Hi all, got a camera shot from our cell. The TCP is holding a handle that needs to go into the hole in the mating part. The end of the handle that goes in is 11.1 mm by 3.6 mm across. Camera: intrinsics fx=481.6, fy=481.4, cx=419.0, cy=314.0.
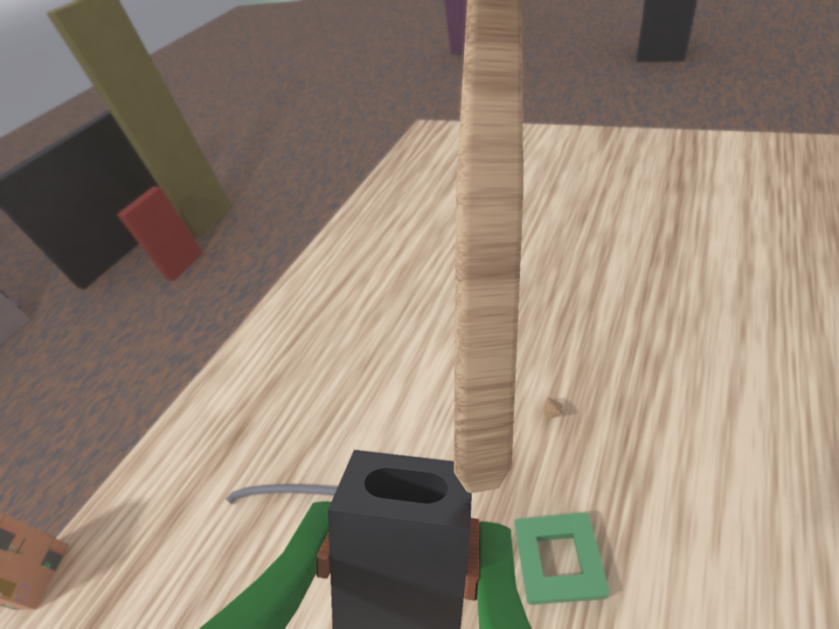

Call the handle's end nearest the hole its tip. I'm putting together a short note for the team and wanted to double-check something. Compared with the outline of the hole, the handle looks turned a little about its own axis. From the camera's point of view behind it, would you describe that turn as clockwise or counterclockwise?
Counterclockwise
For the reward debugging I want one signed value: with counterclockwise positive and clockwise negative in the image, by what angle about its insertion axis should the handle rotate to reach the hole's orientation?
-22.5°
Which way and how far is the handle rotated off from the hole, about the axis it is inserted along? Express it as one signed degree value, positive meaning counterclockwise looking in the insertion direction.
+22.5°
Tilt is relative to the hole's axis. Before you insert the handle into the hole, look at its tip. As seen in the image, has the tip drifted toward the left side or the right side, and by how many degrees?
The right side, 3.3 degrees
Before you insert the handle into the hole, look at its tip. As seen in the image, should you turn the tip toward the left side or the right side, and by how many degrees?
The left side, 3.3 degrees
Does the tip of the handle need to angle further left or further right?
Further left
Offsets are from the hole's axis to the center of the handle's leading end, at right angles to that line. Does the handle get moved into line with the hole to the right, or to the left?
left
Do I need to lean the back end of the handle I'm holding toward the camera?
Yes.
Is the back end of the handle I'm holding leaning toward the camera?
No.
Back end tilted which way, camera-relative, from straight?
Away from the camera.
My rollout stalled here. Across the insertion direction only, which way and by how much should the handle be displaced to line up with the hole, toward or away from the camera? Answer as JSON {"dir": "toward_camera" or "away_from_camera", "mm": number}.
{"dir": "away_from_camera", "mm": 0.9}
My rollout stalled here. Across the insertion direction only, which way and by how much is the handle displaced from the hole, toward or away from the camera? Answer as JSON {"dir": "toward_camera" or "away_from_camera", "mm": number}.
{"dir": "toward_camera", "mm": 0.9}
